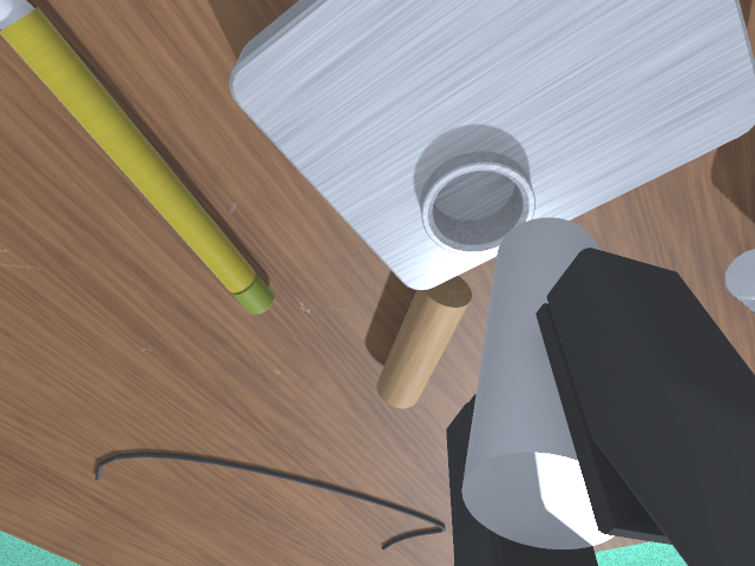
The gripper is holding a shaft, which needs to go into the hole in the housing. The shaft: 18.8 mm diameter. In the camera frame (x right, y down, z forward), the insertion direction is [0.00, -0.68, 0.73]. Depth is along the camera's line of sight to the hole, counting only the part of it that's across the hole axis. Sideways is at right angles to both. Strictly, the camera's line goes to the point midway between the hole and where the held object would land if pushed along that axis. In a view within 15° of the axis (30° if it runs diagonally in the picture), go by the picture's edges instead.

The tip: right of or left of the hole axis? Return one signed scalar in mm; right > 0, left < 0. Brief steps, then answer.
Tip at (547, 261), hole at (478, 212)
Gap along the axis ≈ 30.8 mm
Pushed straight in, it lands at (517, 173)
Its miss has a component of 48.5 px right
Scale that way ≈ 4.36 px/mm
Offset = 48.5 / 4.36 = 11.1 mm
Answer: 11.1

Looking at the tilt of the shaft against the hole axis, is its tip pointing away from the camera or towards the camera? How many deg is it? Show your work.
If it were straight, the shaft would be seen about 43° from end-on
It's seen about 33° from end-on
Its tail end leans 43 - 33 = 10° towards the camera, so its tip points away from the camera
Answer: 10° away

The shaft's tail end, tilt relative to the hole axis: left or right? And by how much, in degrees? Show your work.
Tip at (547, 261)
50 mm back along its center line: (542, 490)
If it were straight, that would be at (635, 523)
The difference has a component of 81.8 px left
At about 8.51 px/mm, that's 81.8 / 8.51 = 9.6 mm
Its tail end leans asin(9.6 / 50) = 11° that way, so its tip points right
Answer: 11° left

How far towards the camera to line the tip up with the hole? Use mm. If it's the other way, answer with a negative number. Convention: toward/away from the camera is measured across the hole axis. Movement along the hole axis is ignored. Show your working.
Tip at (547, 261), hole at (478, 212)
Gap along the axis ≈ 30.8 mm
Pushed straight in, it lands at (517, 173)
Its miss has a component of 26.0 px towards the camera
Scale that way ≈ 3.46 px/mm
Offset = 26.0 / 3.46 = 7.5 mm
Answer: -7.5

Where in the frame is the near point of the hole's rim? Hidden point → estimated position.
(466, 176)

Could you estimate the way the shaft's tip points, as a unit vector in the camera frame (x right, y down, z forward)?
[0.25, -0.58, 0.78]
